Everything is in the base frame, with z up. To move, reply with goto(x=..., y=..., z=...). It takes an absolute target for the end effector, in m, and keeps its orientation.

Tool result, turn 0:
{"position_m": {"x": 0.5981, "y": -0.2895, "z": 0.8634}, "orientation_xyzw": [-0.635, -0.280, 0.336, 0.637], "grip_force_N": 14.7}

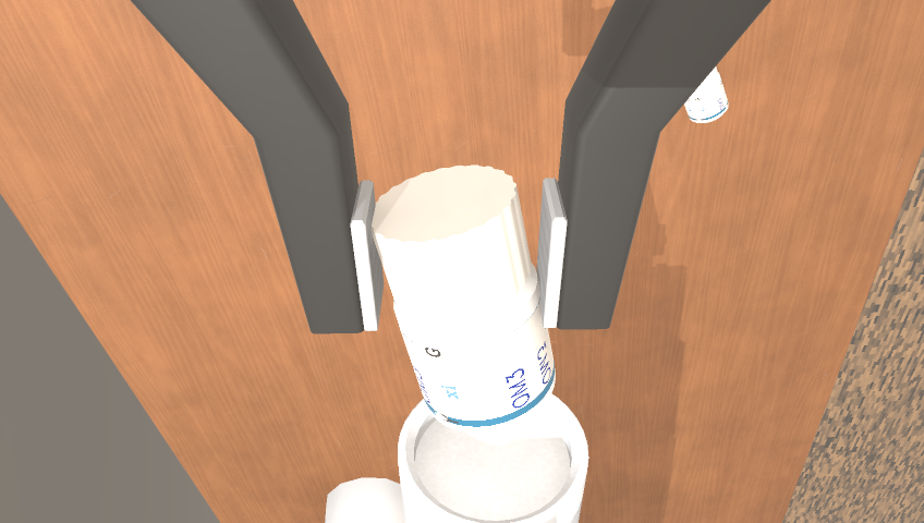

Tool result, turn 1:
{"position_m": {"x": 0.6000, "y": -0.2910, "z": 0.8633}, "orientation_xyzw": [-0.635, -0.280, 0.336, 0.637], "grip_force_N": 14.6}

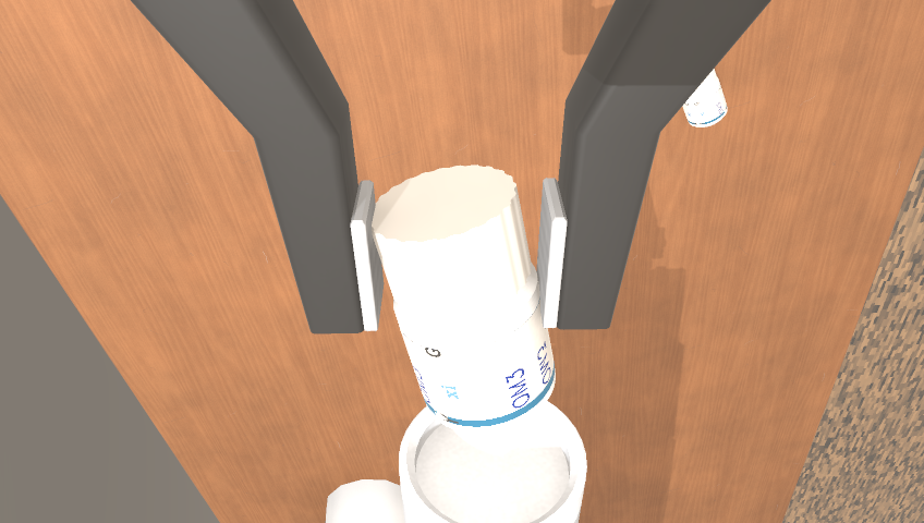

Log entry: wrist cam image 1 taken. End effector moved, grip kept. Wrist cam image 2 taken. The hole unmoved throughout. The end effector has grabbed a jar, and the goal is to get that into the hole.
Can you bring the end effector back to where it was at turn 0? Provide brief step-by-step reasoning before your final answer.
Now at {"x": 0.6000, "y": -0.2910, "z": 0.8633}
Move by {"x": -0.0019, "y": 0.0015, "z": 0.0001}
x: 0.6000 - 0.0019 = 0.5981
y: -0.2910 + 0.0015 = -0.2895
z: 0.8633 + 0.0001 = 0.8634
So: goto(x=0.5981, y=-0.2895, z=0.8634)
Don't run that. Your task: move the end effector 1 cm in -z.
goto(x=0.6000, y=-0.2910, z=0.8533)
